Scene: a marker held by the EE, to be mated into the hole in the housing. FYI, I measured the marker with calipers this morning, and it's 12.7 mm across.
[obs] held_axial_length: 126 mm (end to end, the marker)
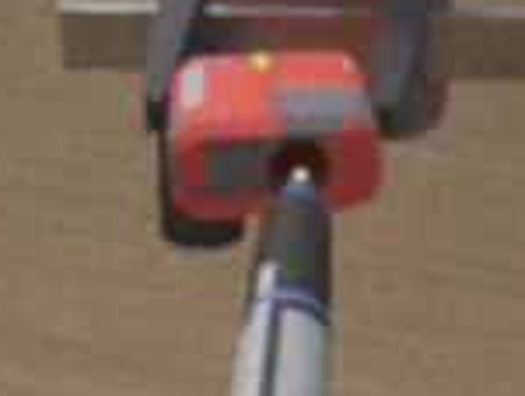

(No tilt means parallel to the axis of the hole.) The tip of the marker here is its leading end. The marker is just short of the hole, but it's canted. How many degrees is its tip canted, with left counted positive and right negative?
-5.6°

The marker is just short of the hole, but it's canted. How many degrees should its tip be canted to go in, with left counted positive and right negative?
+5.6°

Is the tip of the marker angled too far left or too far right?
Too far right

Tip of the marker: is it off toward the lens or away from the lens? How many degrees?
Away from the lens, 5.0°

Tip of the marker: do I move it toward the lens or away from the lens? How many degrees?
Toward the lens, 5.0°

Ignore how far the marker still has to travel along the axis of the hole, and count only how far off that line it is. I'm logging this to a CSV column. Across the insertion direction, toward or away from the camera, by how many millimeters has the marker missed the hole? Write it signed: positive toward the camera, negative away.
4.2

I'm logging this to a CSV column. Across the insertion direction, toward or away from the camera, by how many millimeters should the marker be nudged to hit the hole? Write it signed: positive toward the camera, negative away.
-4.2

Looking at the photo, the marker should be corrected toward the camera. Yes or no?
No
